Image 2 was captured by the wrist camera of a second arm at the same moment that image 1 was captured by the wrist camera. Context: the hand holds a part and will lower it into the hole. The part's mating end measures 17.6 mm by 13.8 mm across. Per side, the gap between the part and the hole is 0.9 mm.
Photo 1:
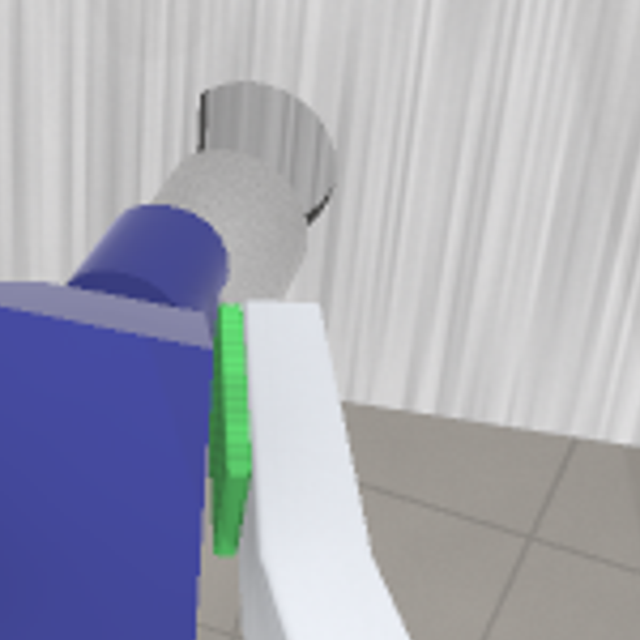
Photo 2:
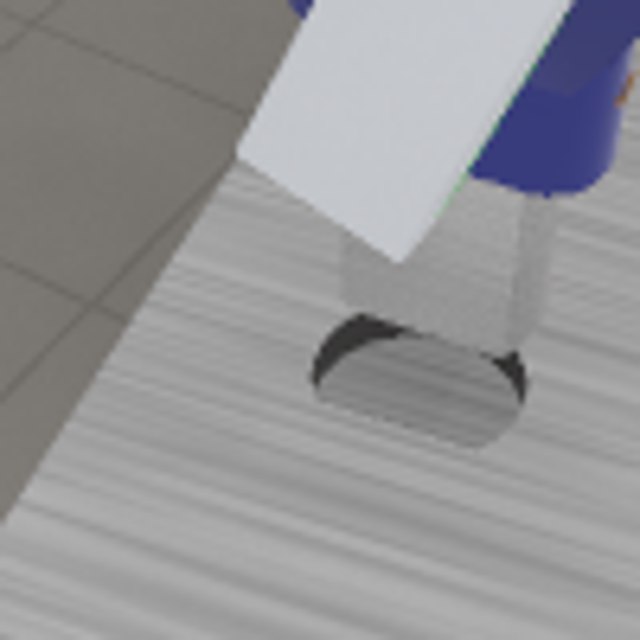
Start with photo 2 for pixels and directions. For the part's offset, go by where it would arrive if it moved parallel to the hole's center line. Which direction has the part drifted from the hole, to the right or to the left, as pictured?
It has drifted to the right.

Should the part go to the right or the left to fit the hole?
It should go to the left.

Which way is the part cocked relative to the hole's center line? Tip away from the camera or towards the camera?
away

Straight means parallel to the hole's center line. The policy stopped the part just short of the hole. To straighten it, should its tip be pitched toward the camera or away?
Its tip should be pitched toward the camera.

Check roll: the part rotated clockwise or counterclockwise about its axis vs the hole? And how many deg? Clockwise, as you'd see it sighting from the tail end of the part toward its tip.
0 degrees

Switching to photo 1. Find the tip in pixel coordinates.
(228, 223)

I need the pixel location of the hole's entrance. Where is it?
(248, 165)

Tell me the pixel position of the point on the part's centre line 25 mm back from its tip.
(154, 340)

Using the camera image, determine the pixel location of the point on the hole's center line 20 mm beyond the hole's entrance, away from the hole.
(213, 242)

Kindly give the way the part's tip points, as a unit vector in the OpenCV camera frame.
[0.35, -0.52, 0.78]

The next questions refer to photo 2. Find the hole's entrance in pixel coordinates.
(419, 379)

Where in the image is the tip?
(444, 293)

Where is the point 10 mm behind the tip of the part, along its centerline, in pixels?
(450, 216)

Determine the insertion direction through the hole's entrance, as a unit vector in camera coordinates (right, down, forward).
[-0.05, 0.65, 0.76]

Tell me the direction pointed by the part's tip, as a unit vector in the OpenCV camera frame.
[-0.05, 0.58, 0.81]

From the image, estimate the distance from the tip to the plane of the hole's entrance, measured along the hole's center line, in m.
0.0116

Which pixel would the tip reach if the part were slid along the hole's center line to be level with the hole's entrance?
(437, 384)

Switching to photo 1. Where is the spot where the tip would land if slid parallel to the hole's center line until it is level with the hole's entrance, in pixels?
(248, 179)
